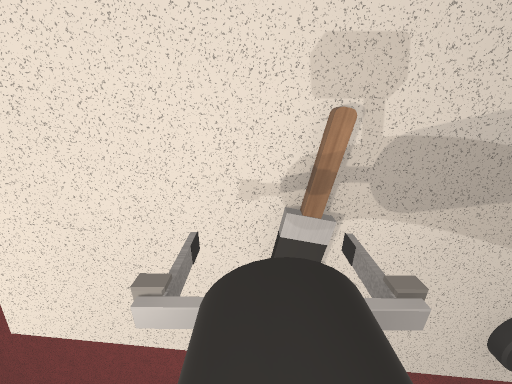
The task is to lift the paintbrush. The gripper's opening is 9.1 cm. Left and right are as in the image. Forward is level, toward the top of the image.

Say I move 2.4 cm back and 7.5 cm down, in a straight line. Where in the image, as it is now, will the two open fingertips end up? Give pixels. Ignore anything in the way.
[220, 218] and [311, 218]

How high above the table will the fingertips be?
-0.2 cm

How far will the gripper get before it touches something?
About 6.3 cm
